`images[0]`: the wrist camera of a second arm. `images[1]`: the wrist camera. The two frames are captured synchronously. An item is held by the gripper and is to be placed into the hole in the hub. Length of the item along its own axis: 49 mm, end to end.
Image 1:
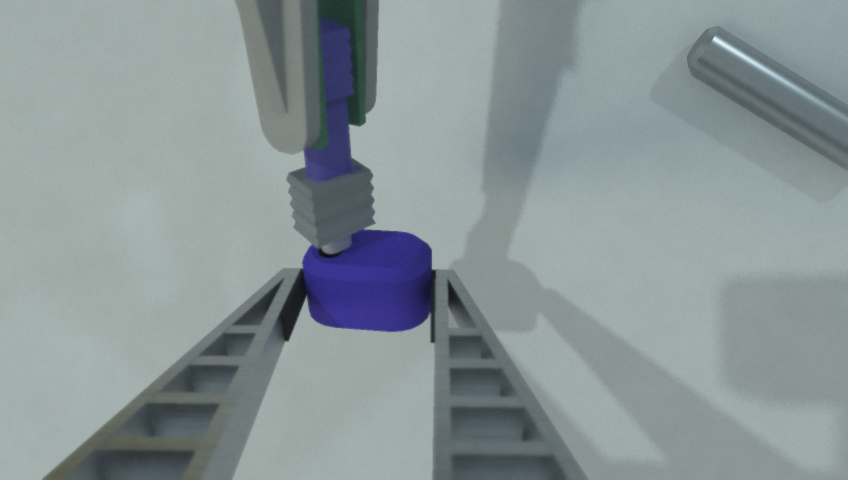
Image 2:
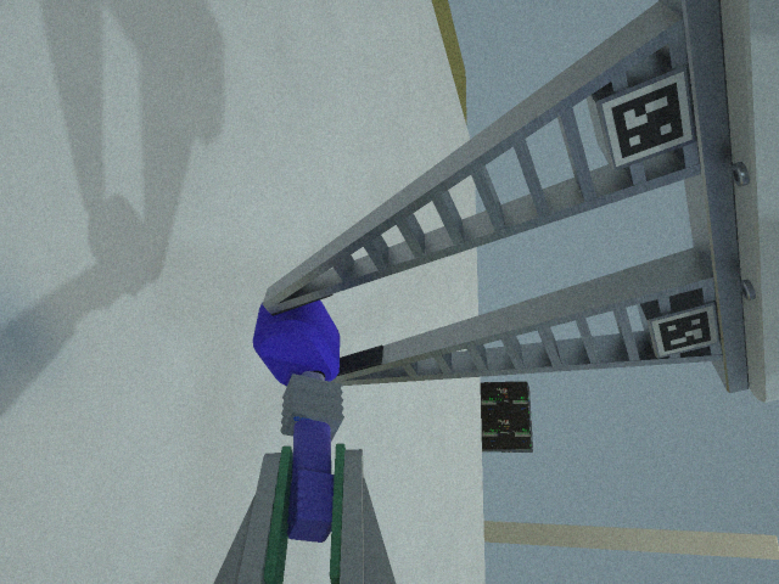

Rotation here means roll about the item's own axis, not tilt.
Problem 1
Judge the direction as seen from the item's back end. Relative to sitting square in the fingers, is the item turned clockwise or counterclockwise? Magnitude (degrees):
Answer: clockwise, 24.1°

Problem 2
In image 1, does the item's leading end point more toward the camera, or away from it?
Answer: away
